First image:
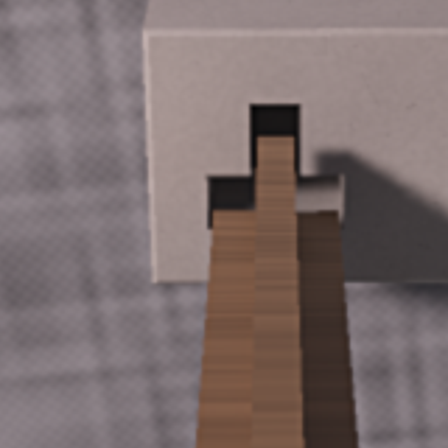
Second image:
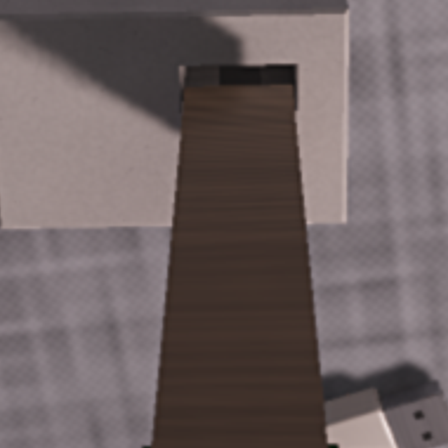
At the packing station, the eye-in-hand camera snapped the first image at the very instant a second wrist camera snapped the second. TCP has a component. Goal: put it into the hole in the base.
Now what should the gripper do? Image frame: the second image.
It's lined up and straight, so push it straight in.
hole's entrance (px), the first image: [275, 167]
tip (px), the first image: [275, 195]
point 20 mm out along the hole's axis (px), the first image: [275, 245]
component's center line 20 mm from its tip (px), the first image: [276, 279]
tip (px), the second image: [239, 134]
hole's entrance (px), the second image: [239, 118]
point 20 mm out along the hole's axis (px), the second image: [240, 183]
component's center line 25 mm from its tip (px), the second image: [240, 223]
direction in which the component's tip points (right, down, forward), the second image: [0.00, -0.37, 0.93]
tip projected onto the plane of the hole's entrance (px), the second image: [239, 115]
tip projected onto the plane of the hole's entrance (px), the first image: [275, 171]
